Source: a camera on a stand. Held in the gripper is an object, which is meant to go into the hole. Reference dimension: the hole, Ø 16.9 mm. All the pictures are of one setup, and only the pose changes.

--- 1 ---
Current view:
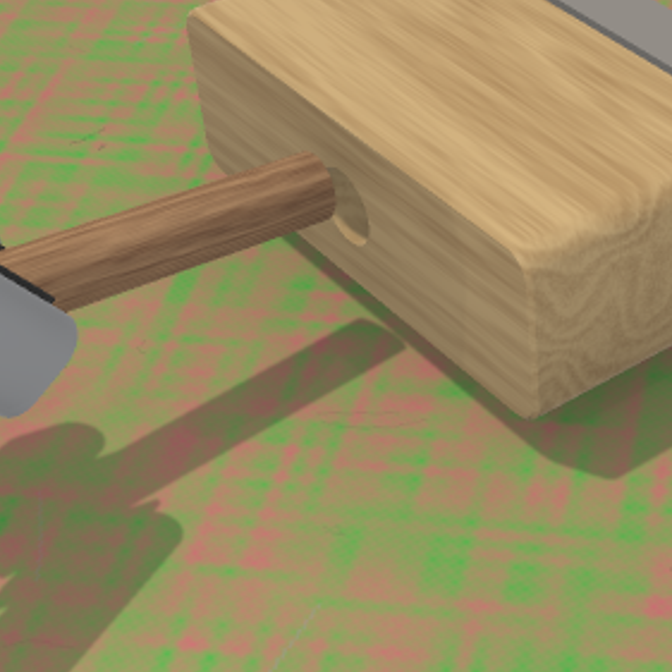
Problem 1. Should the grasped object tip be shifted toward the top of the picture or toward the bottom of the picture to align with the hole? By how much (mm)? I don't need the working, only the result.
down, 6.1 mm
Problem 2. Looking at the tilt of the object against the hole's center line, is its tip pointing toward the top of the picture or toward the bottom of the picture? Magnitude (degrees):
down, 4°
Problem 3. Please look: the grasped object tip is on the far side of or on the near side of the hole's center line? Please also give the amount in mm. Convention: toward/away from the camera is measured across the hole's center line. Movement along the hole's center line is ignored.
near side, 4.7 mm
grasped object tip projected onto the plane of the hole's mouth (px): [341, 174]
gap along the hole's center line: 6.2 mm

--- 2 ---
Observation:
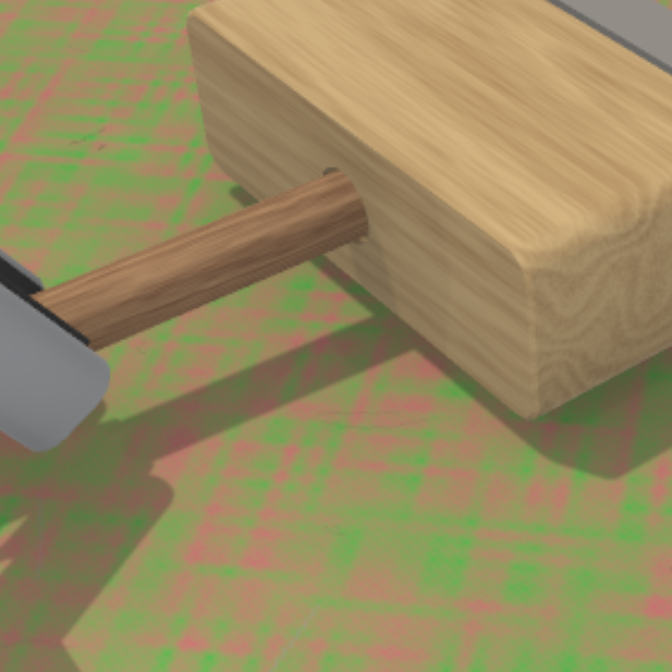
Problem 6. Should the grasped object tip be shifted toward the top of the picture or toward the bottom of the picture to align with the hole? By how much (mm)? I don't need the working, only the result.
down, 0.1 mm
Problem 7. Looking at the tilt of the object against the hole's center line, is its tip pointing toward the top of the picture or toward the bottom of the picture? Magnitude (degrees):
down, 1°
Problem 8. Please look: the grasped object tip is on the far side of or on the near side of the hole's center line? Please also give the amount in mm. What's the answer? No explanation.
near side, 4.0 mm
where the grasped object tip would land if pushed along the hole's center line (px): [352, 202]
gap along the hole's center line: 0.7 mm

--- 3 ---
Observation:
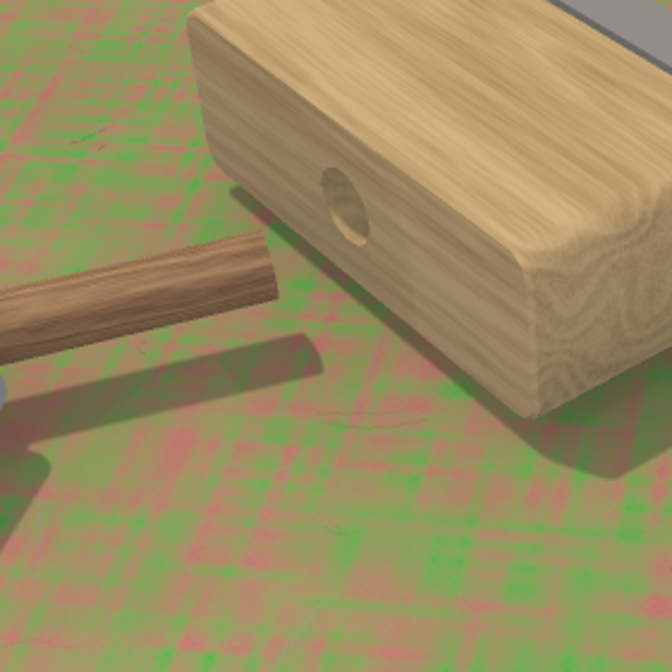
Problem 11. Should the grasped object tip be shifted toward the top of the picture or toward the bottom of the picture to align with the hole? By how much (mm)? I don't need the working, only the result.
up, 4.3 mm
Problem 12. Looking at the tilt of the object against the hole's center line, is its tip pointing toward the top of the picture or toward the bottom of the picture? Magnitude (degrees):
down, 11°
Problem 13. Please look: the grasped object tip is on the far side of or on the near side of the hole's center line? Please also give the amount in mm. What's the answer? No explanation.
far side, 3.4 mm
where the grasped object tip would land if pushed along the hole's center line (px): [348, 228]
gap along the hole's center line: 18.7 mm
